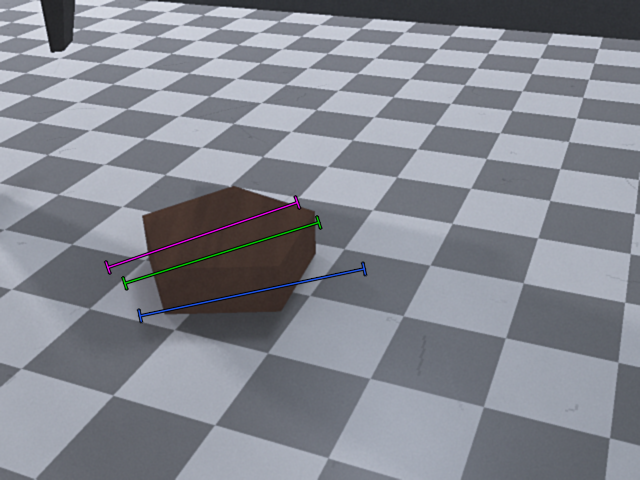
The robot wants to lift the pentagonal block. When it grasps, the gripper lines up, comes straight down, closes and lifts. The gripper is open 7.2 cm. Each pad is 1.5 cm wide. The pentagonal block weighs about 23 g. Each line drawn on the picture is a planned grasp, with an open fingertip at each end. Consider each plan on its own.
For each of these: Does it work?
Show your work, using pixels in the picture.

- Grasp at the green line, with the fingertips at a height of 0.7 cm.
Open fingertips: (124, 283) and (318, 222)
Way in: clear.
The fingers overlap it by 1.0 cm from their tips.
Width at the pads: 5.6 cm
Once gripped, the pads press on it about 20° from head-on.
Weight: about 23 g
Center of mass: (227, 248), 0.1 cm horizontally from the middle of where it's gripped
The pads can hold that.
Answer: Yes

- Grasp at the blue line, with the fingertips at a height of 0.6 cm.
Open fingertips: (140, 315) and (364, 268)
Way in: clear.
The fingers overlap it by 1.0 cm from their tips.
Width at the pads: 4.0 cm
Once gripped, the pads press on it about 30° from head-on.
Weight: about 23 g
Center of mass: (227, 248), 2.3 cm horizontally from the middle of where it's gripped
The pads can hold that.
Answer: Yes
